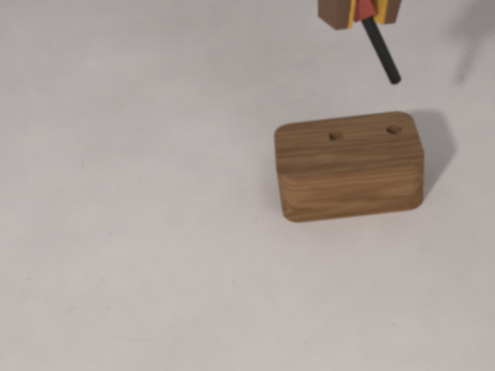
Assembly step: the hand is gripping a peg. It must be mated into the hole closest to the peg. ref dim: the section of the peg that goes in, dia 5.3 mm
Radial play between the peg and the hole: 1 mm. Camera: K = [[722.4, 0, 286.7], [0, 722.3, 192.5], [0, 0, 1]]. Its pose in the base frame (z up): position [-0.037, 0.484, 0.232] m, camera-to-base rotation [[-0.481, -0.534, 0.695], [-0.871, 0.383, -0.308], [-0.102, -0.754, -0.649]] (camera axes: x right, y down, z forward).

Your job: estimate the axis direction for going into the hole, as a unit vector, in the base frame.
[0.00, 0.00, -1.00]
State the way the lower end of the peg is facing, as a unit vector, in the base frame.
[0.00, -0.37, -0.93]
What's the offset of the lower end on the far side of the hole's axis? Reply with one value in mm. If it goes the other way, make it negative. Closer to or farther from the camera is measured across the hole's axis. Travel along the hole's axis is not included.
1.0
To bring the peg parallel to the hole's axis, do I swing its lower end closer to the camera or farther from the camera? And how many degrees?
Closer, 13°
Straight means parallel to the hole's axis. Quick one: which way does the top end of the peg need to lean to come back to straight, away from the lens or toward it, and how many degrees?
Away from the lens, 13°
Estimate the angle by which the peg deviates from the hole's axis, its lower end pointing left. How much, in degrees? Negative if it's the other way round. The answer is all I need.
-18
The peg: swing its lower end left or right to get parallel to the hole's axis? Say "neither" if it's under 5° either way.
Left
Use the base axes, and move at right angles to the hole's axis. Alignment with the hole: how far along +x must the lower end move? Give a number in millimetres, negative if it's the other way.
-0.3
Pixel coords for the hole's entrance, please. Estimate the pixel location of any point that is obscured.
(394,129)
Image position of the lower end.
(395,80)
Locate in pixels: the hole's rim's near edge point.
(394,133)
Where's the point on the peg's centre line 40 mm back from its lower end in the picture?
(365,15)
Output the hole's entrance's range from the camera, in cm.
34.7 cm
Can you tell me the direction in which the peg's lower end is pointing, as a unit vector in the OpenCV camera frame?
[0.42, 0.56, 0.72]
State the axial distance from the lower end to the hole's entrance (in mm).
26.5 mm
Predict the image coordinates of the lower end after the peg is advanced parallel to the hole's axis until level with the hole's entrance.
(396,128)
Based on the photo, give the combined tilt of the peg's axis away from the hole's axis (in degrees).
22°
